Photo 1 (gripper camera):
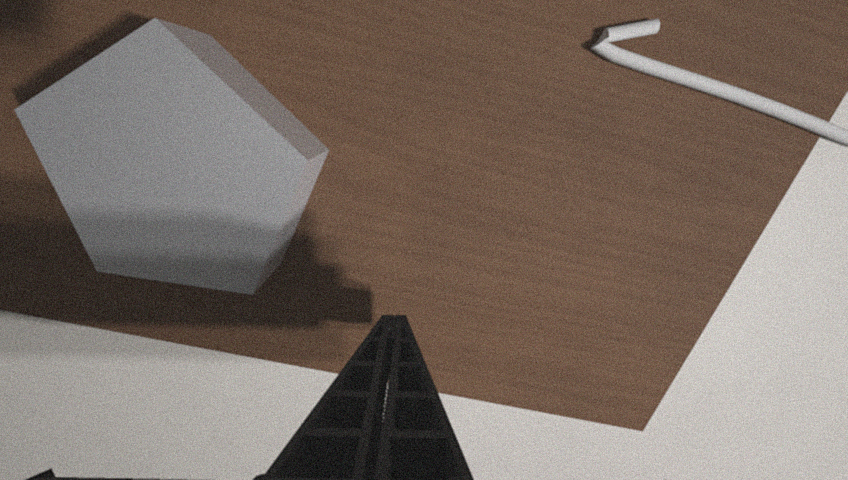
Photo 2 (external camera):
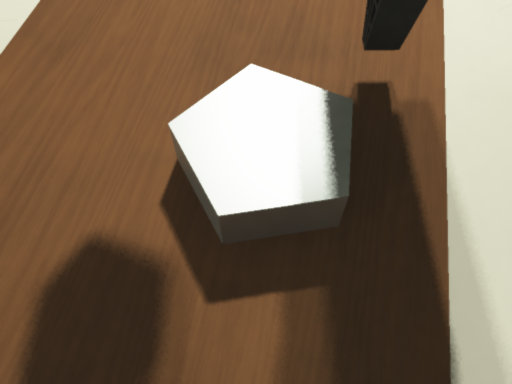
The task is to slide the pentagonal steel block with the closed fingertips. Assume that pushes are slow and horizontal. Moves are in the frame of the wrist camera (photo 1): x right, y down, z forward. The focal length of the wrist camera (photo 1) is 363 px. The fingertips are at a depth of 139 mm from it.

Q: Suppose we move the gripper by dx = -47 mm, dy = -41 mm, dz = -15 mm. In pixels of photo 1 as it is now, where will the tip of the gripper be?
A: [252, 226]

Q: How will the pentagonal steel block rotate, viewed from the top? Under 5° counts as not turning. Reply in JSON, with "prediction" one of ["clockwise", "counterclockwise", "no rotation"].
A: {"prediction": "no rotation"}

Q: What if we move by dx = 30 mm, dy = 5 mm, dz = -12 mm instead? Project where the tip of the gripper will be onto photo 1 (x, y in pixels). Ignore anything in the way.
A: [478, 357]
